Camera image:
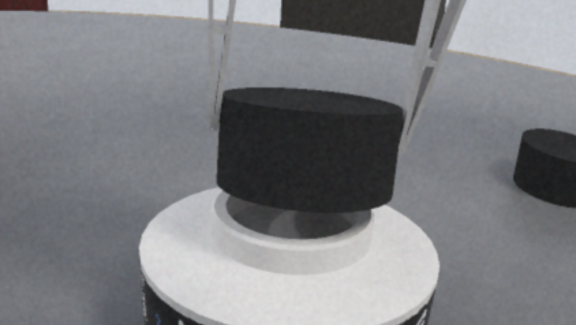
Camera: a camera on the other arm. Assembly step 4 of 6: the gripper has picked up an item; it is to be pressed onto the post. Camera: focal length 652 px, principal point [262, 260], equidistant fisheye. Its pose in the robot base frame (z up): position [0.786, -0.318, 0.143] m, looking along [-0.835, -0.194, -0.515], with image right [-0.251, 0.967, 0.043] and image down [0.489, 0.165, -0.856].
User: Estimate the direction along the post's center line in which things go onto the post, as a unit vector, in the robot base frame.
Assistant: [0.00, 0.00, -1.00]

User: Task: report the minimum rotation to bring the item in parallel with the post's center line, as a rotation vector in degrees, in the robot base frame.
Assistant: [-1, 10, 0]

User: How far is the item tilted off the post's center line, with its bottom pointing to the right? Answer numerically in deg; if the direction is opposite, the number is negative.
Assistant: -1

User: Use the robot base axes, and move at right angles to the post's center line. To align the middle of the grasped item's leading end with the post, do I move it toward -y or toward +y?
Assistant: -y

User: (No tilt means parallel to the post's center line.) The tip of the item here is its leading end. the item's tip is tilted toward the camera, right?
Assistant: yes

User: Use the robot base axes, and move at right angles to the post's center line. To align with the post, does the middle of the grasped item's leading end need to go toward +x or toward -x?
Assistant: +x

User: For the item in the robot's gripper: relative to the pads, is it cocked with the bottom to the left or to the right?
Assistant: Right

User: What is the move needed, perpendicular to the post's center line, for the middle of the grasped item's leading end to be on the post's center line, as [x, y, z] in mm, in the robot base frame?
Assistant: [1.5, -2.9, 0.0]
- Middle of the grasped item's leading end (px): [304, 186]
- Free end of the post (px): [293, 206]
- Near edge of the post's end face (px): [289, 245]
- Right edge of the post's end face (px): [371, 212]
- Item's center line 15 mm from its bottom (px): [308, 139]
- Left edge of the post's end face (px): [215, 200]
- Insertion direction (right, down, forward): [-0.04, 0.86, 0.51]
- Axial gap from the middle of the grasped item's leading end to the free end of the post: 7.0 mm
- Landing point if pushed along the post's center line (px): [302, 206]
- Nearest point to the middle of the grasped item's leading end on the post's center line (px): [294, 186]
